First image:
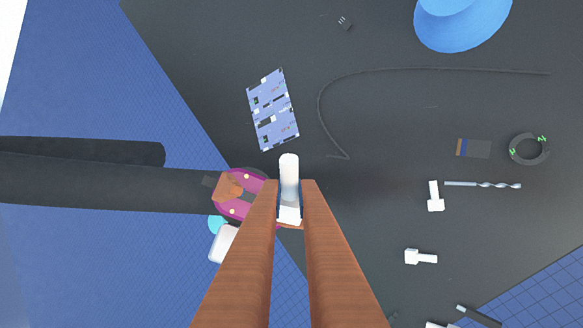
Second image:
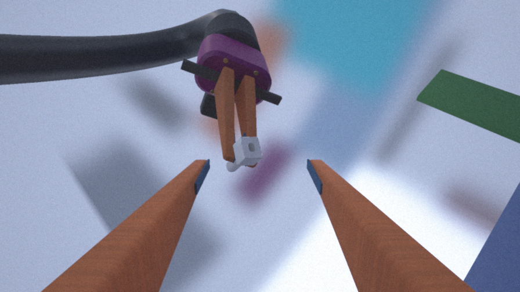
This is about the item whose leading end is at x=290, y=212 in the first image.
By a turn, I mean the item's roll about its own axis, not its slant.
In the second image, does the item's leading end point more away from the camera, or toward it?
toward
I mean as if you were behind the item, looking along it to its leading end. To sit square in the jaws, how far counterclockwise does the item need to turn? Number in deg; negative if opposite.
17.8
